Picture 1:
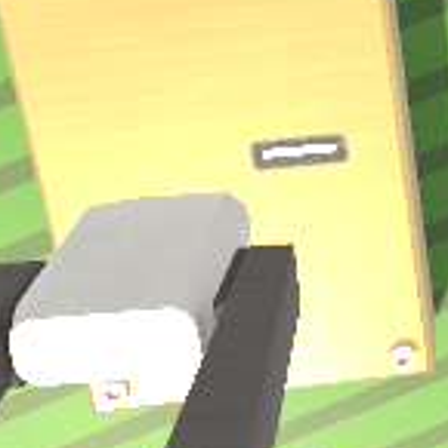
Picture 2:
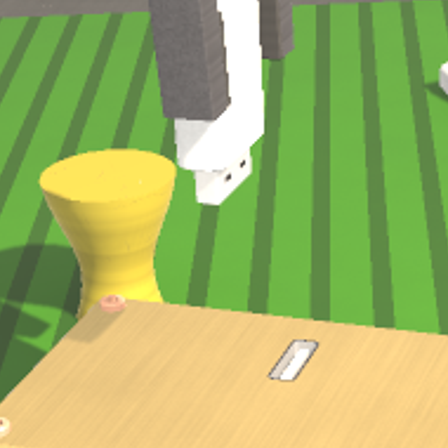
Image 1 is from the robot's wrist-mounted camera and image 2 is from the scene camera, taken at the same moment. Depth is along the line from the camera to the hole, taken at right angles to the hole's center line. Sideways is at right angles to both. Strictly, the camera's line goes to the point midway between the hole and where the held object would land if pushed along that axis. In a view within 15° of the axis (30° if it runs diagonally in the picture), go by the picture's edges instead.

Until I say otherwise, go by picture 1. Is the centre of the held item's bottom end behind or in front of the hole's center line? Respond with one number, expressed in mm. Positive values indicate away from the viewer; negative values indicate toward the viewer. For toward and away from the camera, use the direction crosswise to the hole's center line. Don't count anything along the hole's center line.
-1

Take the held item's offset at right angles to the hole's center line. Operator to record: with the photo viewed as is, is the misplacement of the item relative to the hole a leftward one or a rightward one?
Leftward

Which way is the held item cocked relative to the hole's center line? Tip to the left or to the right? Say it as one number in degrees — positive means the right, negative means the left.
0

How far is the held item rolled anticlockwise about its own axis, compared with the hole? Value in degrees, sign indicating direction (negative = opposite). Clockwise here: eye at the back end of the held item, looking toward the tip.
-2
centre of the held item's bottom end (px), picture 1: [178, 208]
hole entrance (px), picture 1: [299, 152]
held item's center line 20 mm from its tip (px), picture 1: [147, 266]
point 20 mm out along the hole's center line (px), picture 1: [287, 193]
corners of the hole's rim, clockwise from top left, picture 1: [251, 144], [343, 135], [346, 159], [256, 169]
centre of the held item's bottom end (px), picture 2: [224, 187]
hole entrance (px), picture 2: [293, 359]
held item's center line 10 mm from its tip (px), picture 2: [221, 135]
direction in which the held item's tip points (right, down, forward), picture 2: [0.06, 0.86, 0.50]
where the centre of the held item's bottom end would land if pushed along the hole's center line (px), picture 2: [237, 384]
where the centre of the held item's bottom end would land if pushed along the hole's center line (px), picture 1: [223, 120]

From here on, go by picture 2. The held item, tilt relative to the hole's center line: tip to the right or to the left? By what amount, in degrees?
0 deg
